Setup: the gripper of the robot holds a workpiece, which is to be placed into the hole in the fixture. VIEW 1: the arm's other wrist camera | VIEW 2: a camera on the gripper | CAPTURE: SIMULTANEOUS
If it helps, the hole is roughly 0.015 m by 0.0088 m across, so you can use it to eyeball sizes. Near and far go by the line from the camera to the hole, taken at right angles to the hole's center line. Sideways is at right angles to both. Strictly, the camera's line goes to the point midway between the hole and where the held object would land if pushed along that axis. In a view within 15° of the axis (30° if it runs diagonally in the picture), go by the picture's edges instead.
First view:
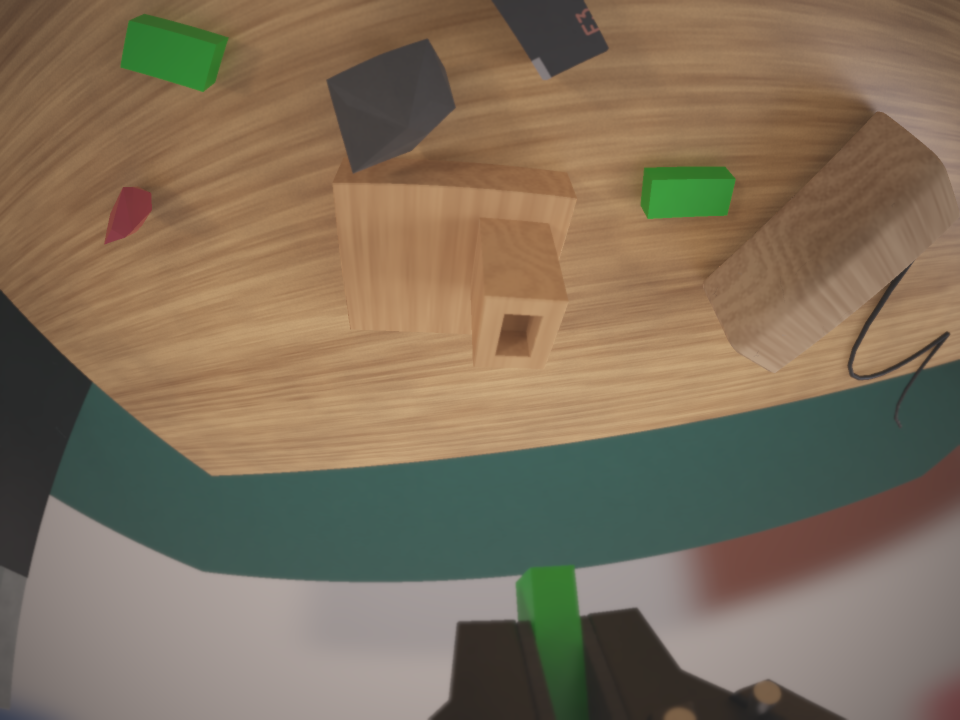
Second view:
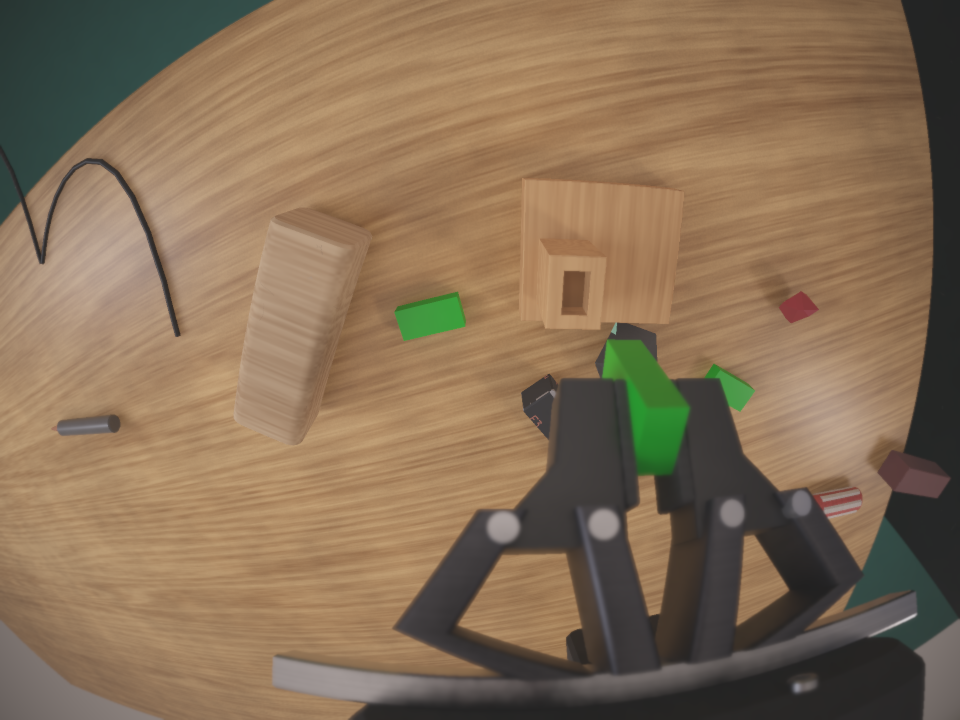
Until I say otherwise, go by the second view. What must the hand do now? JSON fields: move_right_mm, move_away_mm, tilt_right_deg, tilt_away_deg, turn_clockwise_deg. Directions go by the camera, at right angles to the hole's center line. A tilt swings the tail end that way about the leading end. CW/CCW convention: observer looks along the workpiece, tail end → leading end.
{"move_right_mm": 0.1, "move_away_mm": 0.1, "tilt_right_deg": 0, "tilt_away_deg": 0, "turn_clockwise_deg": 0}
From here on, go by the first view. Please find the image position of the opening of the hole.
(517, 337)
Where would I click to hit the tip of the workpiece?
(542, 574)
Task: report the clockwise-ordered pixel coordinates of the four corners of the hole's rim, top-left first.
(504, 314), (542, 316), (529, 357), (495, 356)
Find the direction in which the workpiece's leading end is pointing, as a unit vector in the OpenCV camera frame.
[-0.04, -0.79, 0.62]
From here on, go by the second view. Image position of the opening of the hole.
(576, 293)
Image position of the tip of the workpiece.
(620, 369)
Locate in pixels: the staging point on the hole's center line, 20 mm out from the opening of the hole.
(588, 314)
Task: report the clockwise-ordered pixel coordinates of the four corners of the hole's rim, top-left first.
(564, 270), (591, 271), (587, 315), (561, 315)
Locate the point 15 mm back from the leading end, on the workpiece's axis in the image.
(639, 404)
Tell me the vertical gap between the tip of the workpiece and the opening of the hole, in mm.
55 mm
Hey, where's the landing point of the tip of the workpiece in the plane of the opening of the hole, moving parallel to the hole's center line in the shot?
(575, 293)
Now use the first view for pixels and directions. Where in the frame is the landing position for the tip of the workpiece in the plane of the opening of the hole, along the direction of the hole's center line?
(518, 337)
